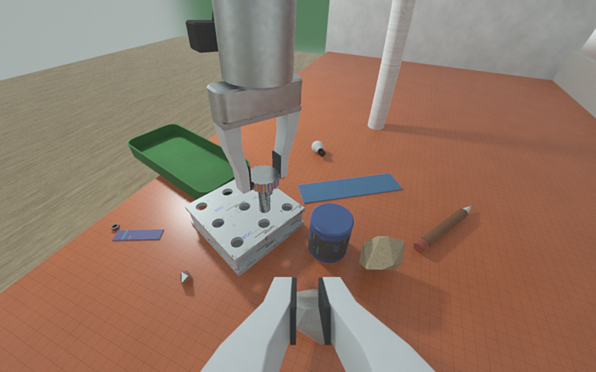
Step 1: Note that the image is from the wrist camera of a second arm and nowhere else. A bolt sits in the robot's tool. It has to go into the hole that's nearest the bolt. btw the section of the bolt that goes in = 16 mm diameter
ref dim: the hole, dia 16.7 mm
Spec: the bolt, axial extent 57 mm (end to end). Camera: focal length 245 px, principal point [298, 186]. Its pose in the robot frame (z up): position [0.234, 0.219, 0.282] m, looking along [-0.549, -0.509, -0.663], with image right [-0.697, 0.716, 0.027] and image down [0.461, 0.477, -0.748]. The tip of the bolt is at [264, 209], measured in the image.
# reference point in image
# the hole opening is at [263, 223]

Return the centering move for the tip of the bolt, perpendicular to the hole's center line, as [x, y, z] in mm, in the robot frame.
[3.1, -0.2, 0.0]
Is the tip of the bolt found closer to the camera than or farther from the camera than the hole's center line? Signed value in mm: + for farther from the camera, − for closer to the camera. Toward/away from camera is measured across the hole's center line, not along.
2
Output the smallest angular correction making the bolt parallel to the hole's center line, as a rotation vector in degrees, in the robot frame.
[-1, 3, 0]
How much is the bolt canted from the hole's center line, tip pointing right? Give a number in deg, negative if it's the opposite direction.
-2
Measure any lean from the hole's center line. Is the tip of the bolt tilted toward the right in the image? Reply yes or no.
no
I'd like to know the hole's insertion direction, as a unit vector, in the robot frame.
[0.00, 0.00, -1.00]
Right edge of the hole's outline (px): [270, 222]
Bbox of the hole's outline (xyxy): [257, 218, 270, 228]
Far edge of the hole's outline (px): [263, 218]
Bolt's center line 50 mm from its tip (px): [263, 178]
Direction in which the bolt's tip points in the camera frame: [-0.05, 0.78, 0.62]
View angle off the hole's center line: 40 degrees
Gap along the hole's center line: 26 mm
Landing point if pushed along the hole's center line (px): [265, 222]
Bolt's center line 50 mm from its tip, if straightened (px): [261, 180]
